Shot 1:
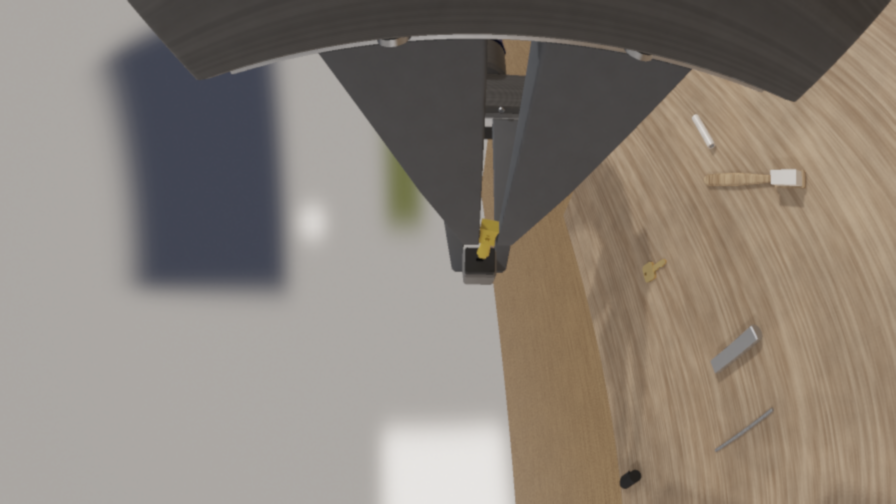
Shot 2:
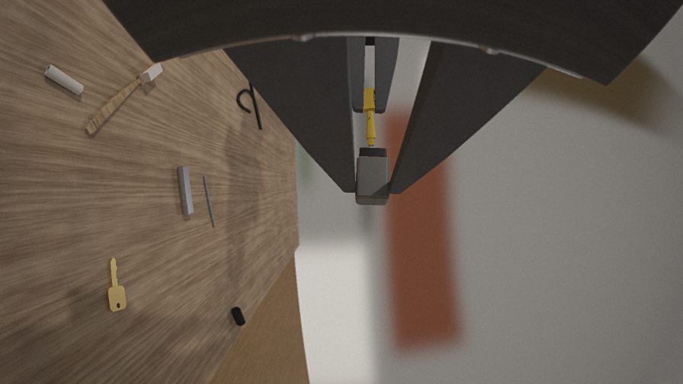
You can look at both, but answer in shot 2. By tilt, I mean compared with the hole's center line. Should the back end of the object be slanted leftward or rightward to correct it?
It should be slanted rightward.

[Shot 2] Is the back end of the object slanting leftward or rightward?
It slants leftward.

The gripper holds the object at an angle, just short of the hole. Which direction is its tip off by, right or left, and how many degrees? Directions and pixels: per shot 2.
Right, 2 degrees

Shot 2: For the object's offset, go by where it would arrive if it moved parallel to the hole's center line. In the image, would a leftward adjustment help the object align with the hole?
No

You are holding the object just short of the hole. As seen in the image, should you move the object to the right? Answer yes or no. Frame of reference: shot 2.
Yes

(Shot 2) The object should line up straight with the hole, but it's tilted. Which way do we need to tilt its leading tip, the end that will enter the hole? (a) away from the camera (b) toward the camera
b
